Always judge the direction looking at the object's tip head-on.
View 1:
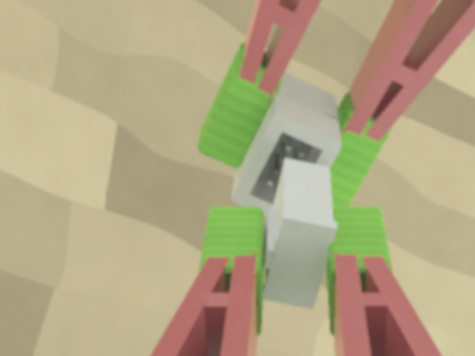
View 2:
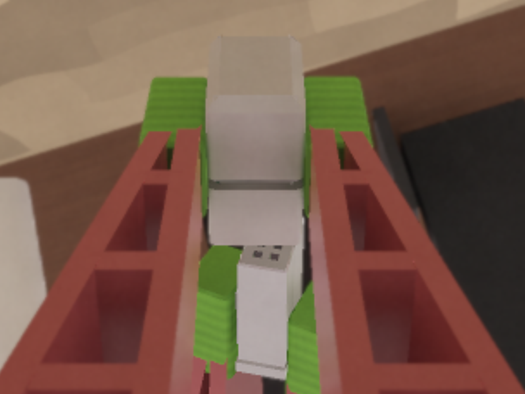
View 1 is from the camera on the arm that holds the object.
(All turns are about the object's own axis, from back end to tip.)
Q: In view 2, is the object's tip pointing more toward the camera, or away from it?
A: toward
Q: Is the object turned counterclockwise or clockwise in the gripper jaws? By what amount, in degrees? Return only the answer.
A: counterclockwise, 13 deg
